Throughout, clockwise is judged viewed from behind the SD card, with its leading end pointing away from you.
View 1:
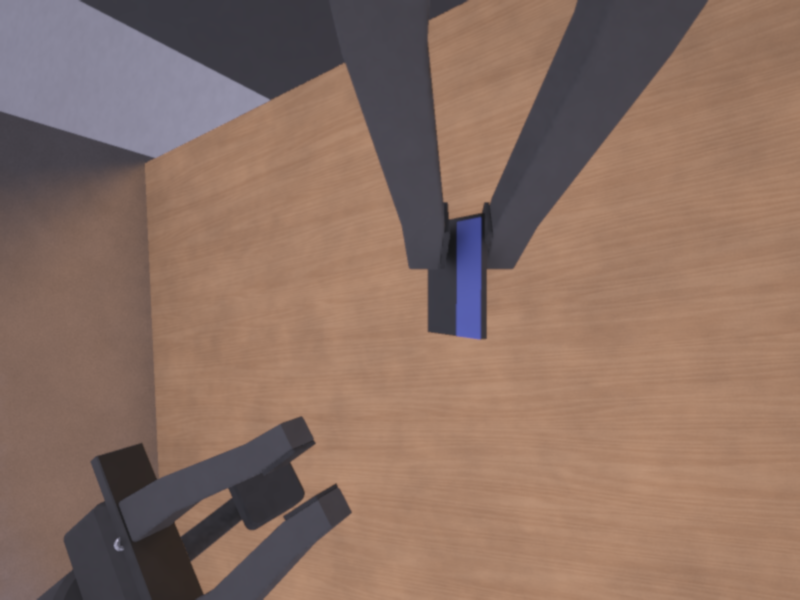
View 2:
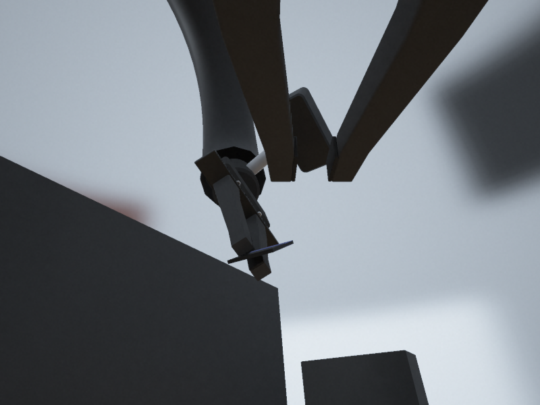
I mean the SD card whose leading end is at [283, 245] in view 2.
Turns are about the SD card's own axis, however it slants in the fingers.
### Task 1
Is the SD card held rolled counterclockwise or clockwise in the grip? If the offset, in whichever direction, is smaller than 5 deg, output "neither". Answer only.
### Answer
Counterclockwise
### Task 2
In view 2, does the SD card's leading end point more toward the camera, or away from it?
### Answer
Toward
